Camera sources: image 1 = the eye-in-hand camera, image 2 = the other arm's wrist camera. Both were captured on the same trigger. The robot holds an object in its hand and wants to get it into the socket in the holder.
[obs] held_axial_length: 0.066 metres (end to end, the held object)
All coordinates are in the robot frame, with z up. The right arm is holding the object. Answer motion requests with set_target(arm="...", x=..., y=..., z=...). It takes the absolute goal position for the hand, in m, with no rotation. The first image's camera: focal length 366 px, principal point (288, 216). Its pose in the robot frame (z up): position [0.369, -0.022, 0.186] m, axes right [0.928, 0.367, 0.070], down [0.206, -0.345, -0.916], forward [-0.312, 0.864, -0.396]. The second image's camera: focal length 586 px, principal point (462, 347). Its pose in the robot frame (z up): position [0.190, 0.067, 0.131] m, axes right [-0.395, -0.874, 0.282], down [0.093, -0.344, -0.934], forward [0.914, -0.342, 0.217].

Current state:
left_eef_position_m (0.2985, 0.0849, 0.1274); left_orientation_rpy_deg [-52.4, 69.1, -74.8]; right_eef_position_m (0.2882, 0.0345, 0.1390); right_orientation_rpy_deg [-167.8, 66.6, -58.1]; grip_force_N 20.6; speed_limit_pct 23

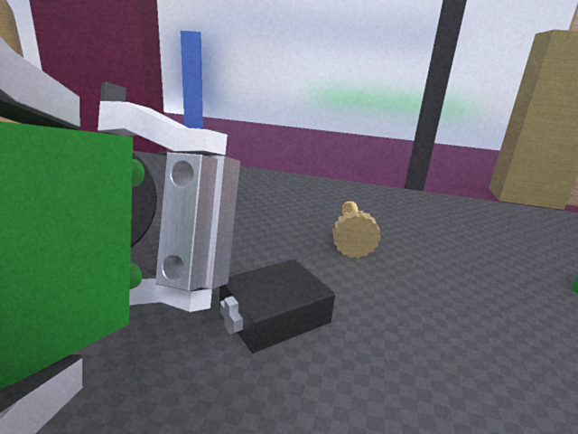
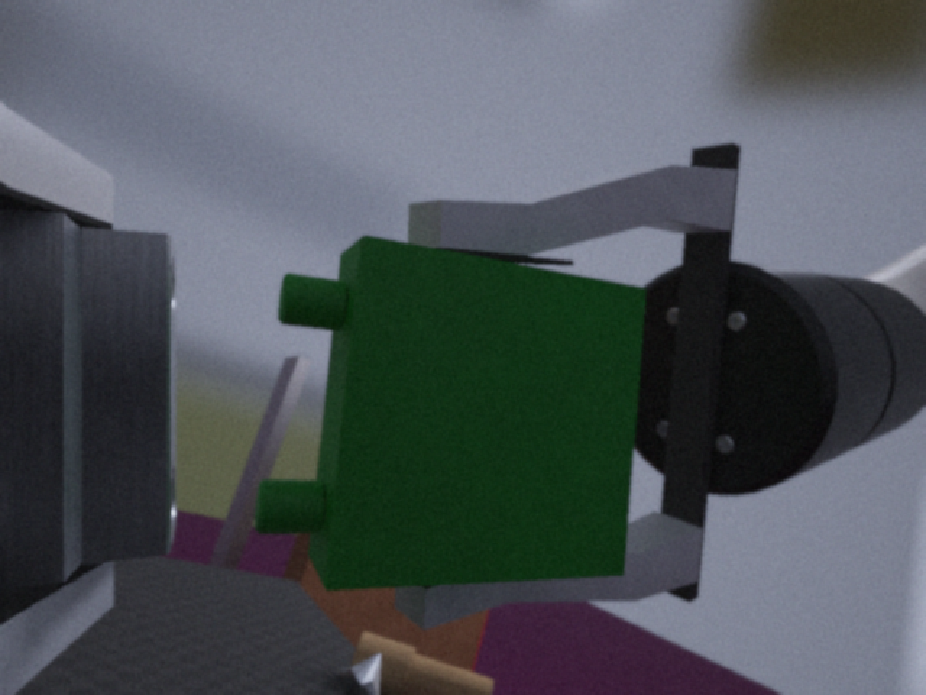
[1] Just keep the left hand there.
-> set_target(arm="left", x=0.2985, y=0.0849, z=0.1274)
